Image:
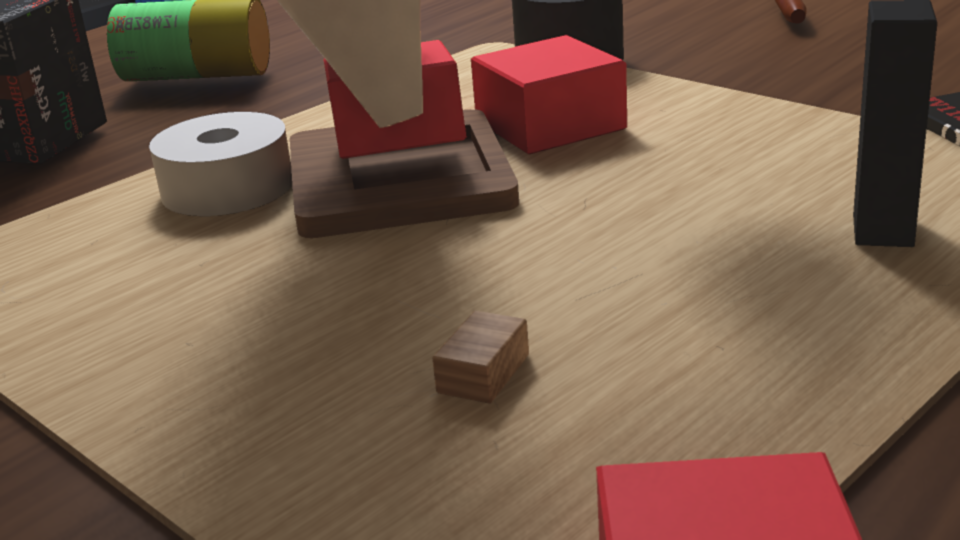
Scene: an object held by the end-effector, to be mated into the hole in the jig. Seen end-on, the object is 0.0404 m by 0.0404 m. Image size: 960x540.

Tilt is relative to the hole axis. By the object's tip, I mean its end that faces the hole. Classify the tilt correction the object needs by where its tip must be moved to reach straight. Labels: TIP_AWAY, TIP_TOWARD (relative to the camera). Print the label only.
TIP_AWAY
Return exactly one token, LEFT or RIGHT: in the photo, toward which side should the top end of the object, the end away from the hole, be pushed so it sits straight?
RIGHT
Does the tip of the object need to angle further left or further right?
Further left
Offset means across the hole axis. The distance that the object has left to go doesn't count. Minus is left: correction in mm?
4.8 mm
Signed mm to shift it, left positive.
-4.8 mm
